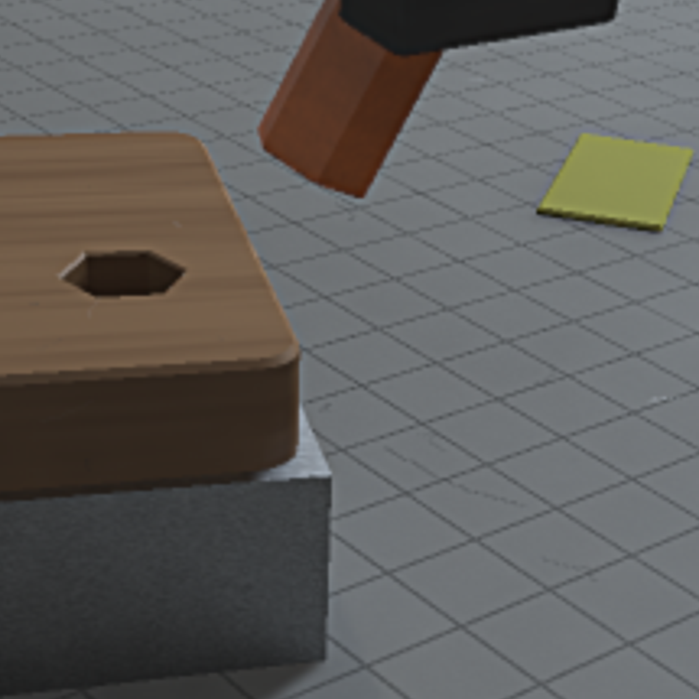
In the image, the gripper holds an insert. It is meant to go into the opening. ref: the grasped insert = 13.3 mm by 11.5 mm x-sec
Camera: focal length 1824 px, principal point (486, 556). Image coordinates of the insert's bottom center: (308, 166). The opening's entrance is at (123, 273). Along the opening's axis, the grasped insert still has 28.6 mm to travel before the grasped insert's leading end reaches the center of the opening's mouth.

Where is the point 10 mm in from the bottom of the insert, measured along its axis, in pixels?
(355, 79)
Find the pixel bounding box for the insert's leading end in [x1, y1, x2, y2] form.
[256, 133, 361, 199]
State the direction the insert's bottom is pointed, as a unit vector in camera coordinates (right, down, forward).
[-0.50, 0.80, 0.33]
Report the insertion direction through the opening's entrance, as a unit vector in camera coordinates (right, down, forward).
[-0.07, 0.85, 0.53]
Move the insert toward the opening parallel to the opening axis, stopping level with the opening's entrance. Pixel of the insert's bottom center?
(303, 415)
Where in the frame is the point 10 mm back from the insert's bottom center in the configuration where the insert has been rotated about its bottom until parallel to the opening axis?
(310, 69)
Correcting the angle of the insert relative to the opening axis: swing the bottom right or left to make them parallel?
Right
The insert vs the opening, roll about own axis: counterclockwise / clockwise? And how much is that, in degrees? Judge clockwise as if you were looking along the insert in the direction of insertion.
Counterclockwise, 22°
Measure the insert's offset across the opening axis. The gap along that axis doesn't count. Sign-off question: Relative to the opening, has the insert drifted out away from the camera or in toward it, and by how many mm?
In toward the camera, 38.4 mm
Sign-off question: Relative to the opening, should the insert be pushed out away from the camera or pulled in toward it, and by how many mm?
Out away from the camera, 38.4 mm
